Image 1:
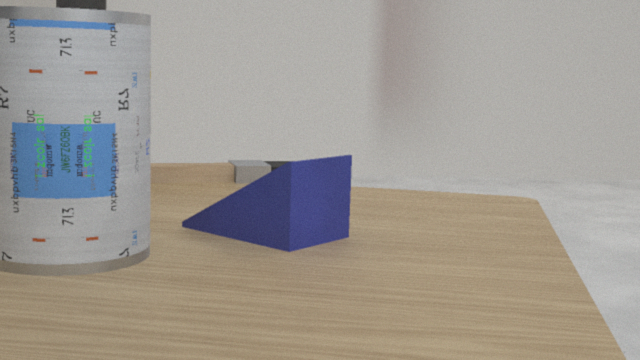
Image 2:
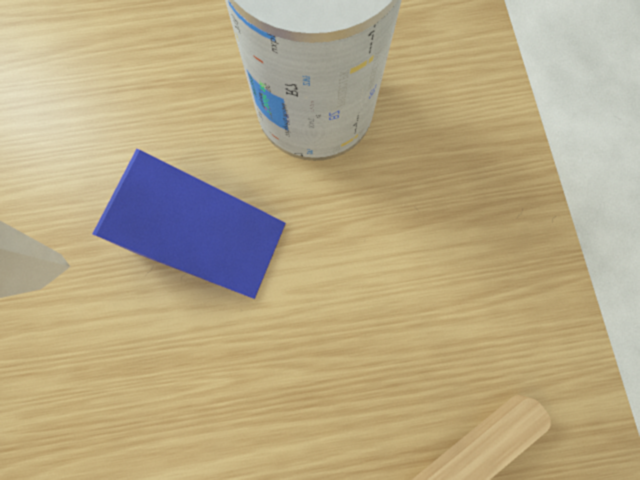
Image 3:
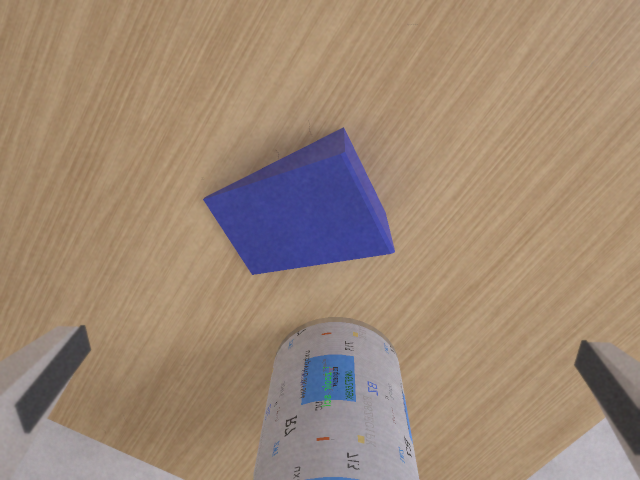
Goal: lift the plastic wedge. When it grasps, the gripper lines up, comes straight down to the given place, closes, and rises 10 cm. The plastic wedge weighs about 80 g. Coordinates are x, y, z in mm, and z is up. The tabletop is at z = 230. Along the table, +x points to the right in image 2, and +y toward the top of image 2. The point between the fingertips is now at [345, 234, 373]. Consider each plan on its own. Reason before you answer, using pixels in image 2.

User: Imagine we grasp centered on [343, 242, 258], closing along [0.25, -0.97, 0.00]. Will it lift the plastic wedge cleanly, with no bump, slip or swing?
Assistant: Open fingertips: [119, 128] and [149, 307]
Their height above the table: 28 mm
Way in: clear.
The fingers overlap it by 16 mm from their tips.
They meet a corner or a slope.
That's too steep for friction to hold.
Answer: No.

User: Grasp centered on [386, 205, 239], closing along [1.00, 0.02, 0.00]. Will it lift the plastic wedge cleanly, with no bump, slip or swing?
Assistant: Open fingertips: [126, 290] and [310, 286]
Their height above the table: 9 mm
Way in: clear.
The fingers overlap it by 6 mm from their tips.
They meet a corner or a slope.
That's too steep for friction to hold.
Answer: No.
